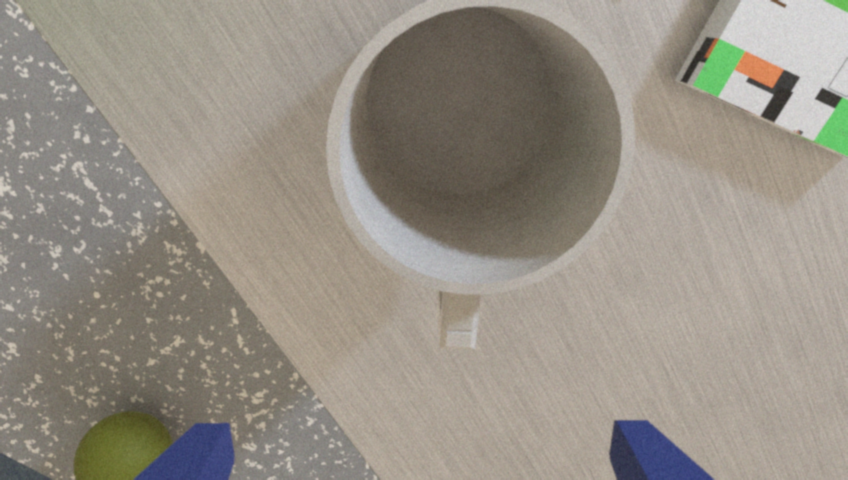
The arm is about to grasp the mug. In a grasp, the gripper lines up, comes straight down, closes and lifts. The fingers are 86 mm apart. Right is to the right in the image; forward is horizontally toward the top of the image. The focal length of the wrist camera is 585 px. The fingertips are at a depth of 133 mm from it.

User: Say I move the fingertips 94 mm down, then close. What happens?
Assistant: It's held firmly, and lifts cleanly.

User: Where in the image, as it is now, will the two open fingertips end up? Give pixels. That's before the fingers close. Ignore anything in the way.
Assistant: (307, 266) and (535, 265)

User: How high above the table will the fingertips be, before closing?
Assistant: 43 mm

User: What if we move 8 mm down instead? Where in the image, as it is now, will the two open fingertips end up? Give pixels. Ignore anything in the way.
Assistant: (241, 417) and (601, 415)

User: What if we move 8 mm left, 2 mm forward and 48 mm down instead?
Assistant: (253, 323) and (538, 321)

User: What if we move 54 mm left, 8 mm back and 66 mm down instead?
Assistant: (132, 324) and (388, 323)

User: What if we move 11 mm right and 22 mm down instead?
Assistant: (298, 381) and (627, 379)

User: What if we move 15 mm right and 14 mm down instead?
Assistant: (310, 401) and (656, 399)

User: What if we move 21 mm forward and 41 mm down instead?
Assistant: (267, 278) and (575, 276)
